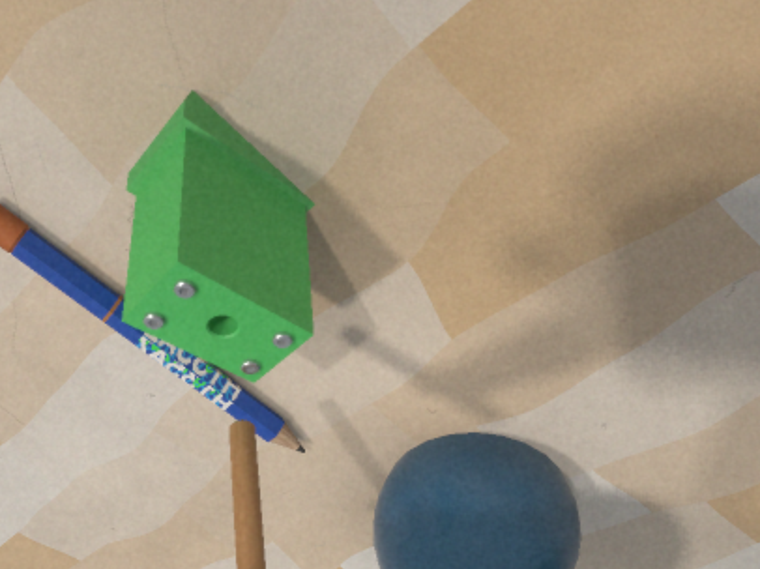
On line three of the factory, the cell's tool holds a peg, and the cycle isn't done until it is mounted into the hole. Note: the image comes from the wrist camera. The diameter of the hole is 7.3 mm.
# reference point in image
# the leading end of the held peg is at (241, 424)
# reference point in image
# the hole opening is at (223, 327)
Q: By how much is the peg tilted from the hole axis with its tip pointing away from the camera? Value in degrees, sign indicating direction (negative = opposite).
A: -0.6
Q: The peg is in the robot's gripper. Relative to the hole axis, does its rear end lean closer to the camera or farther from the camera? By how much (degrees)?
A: 0.6° farther
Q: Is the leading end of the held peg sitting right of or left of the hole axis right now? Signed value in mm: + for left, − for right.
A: -4.8
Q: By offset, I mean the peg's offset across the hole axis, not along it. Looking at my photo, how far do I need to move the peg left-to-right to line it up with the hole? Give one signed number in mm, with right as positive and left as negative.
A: -4.8 mm
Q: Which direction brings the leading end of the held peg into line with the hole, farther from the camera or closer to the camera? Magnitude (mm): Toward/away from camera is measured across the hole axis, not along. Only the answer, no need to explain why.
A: 27.4 mm closer
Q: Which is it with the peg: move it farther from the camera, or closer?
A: Move it closer to the camera, 27.4 mm.
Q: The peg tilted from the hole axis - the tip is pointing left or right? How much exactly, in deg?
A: 3.1° left
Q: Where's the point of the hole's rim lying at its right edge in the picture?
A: (238, 327)
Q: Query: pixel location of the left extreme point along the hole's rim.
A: (208, 326)
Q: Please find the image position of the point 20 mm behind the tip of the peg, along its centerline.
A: (246, 490)
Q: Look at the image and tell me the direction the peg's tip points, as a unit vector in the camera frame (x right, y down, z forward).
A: [-0.09, -0.84, 0.54]
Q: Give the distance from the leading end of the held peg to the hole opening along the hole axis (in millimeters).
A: 9.5
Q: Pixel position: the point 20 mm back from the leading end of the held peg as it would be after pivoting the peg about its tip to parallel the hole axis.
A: (241, 490)
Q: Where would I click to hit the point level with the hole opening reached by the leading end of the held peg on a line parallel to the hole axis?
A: (241, 395)
